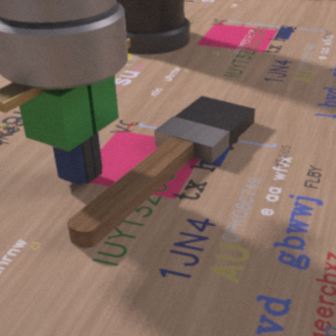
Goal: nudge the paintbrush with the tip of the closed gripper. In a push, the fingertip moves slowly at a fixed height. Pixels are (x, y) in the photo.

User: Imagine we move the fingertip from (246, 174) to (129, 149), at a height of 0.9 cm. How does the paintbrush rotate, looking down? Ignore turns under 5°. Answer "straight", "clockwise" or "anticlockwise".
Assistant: clockwise

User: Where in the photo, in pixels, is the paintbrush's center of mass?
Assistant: (180, 148)

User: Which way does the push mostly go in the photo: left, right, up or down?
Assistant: left
